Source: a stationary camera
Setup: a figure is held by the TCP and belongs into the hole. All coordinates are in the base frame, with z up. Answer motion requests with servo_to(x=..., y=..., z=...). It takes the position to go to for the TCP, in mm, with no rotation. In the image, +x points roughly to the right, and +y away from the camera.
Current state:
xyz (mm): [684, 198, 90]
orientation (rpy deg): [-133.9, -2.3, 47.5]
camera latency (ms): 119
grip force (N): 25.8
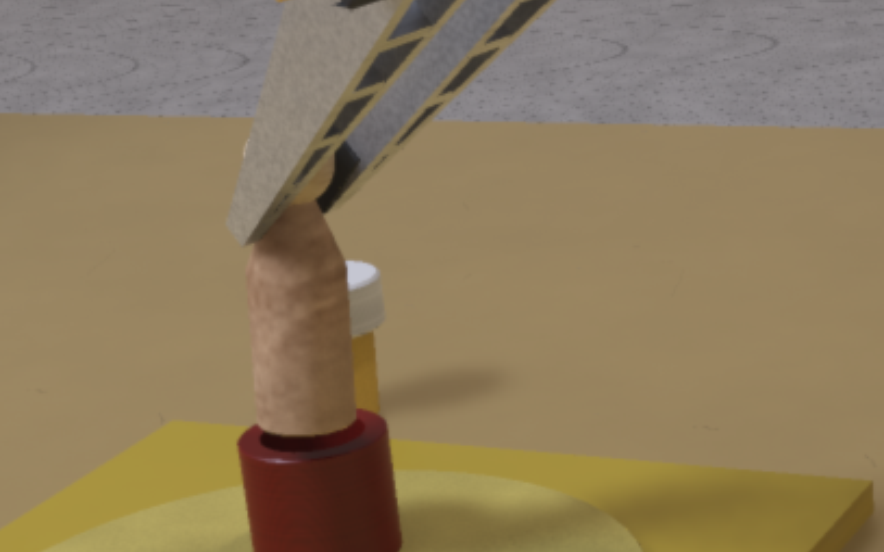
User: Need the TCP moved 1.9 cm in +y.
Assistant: servo_to(x=684, y=217, z=90)
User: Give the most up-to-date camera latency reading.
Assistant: 119 ms
